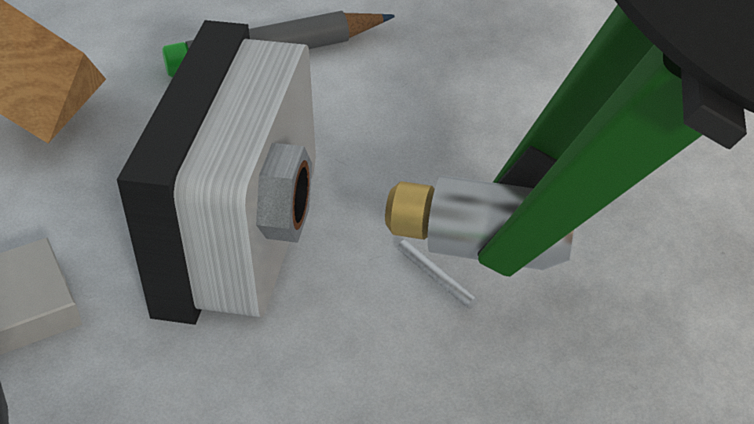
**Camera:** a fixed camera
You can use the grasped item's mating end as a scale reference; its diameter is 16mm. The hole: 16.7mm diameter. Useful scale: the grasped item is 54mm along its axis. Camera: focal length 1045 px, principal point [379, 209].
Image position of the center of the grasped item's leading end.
[389, 206]

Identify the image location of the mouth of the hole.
[301, 195]

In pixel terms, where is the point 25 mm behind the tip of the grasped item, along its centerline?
[473, 219]

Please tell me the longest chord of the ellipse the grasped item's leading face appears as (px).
38

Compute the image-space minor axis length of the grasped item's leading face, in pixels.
8

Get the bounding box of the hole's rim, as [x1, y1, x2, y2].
[294, 166, 307, 223]

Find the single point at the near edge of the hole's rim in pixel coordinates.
[294, 194]

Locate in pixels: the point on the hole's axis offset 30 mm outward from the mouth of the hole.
[402, 206]

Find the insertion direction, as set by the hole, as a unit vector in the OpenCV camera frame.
[-0.98, -0.12, 0.14]

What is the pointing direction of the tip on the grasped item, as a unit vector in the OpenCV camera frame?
[-0.97, -0.15, 0.21]

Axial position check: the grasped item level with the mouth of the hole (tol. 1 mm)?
No

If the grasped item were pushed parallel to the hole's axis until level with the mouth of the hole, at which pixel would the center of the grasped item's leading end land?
[304, 196]

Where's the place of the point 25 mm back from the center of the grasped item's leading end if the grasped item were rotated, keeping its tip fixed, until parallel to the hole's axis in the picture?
[474, 216]

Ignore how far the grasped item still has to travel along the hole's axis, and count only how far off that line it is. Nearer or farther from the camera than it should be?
farther

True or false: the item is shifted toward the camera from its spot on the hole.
False

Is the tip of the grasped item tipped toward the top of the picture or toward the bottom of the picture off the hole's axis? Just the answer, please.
Up

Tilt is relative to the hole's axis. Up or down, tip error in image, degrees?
Up 2°

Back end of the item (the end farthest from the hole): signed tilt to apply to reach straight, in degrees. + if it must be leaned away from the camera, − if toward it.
4°

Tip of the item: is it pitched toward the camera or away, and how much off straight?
Away, 4°
